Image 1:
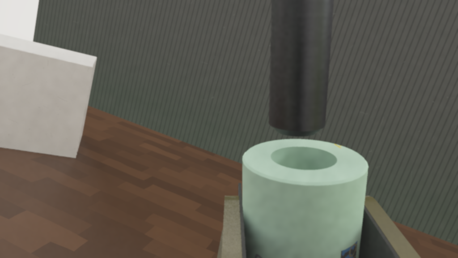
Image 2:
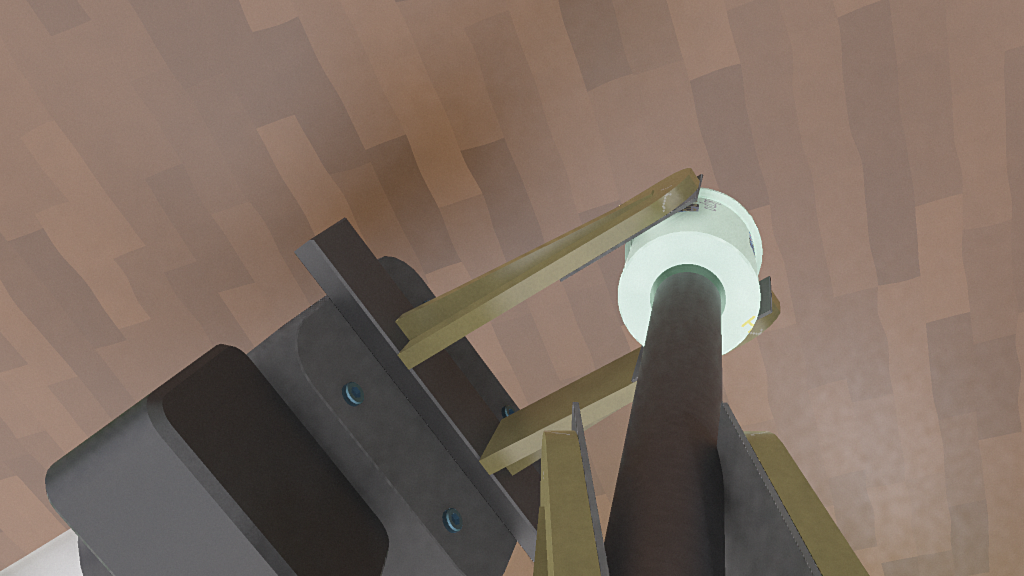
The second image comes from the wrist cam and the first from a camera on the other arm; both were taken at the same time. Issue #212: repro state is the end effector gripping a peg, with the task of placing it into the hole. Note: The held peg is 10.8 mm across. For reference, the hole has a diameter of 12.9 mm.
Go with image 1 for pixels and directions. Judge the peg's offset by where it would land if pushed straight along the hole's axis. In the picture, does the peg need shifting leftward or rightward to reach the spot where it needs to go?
It needs shifting rightward.
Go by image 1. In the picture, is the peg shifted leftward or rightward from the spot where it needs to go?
It's shifted leftward.
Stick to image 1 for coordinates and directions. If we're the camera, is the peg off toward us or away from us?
away from us
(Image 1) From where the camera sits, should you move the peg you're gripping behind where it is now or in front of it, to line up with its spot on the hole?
In front
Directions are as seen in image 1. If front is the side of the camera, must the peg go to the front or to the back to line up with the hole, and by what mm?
To the front, 1 mm.
